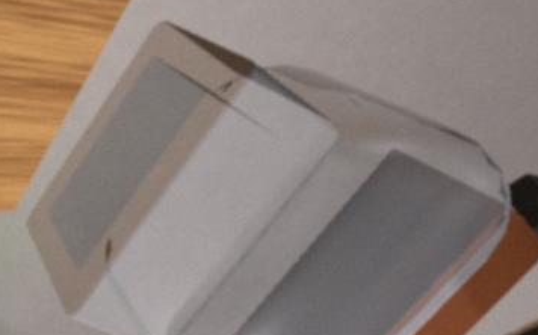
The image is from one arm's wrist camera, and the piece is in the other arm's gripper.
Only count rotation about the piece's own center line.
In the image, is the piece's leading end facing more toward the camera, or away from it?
toward

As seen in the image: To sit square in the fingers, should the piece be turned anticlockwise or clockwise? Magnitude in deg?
clockwise, 19°

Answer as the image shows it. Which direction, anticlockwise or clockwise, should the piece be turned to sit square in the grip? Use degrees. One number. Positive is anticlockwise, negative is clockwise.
-19

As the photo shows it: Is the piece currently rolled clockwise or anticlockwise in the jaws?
anticlockwise
